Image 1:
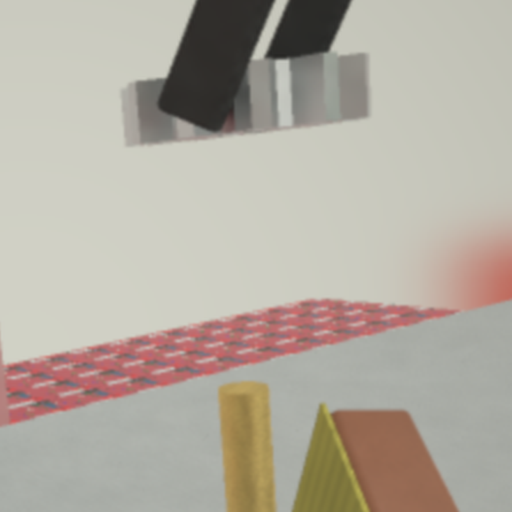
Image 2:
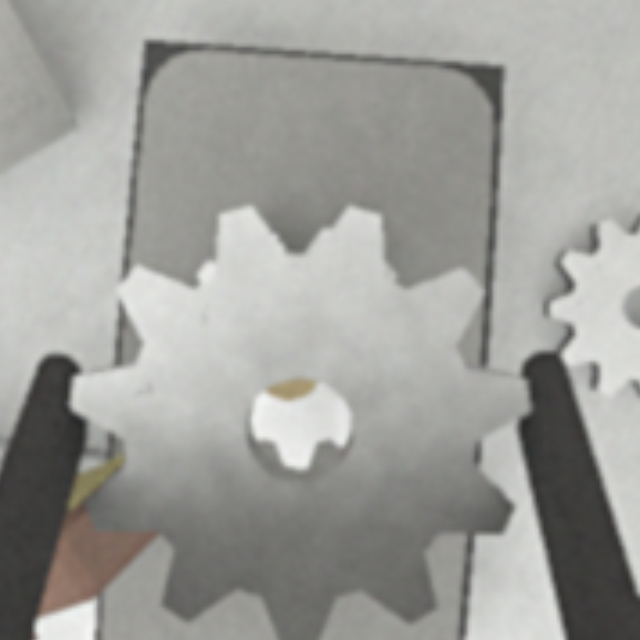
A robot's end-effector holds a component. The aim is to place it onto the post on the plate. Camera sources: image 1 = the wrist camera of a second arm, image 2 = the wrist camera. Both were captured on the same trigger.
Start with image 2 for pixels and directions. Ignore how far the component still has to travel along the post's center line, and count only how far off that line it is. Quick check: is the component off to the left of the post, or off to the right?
It's off to the right.

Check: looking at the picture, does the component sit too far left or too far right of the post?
Too far right

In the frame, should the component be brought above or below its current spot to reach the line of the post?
Above

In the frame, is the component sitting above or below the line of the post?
Below
